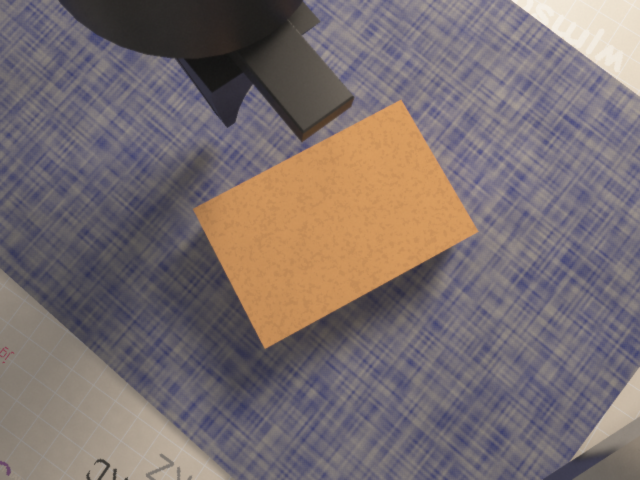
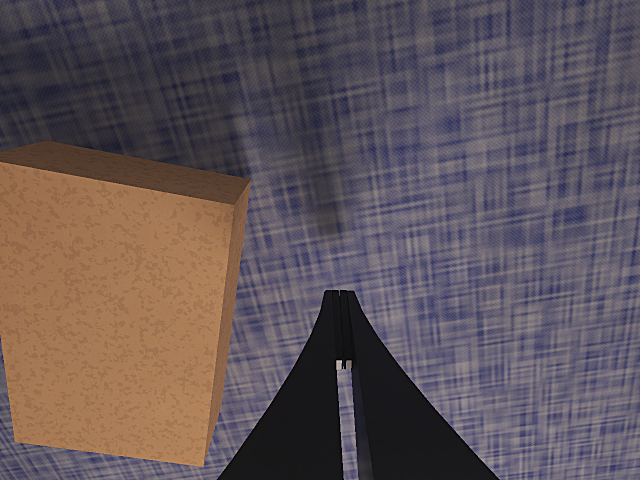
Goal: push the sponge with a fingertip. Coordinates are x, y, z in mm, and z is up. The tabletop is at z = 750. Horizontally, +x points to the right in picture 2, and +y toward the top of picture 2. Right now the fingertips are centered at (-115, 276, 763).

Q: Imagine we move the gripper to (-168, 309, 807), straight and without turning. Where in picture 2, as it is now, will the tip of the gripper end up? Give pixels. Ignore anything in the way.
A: (87, 263)

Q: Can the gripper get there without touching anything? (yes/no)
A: yes

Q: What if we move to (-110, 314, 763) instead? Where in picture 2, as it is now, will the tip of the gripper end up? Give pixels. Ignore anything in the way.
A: (357, 183)

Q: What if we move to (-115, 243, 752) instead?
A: (336, 352)

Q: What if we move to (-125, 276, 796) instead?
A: (302, 358)
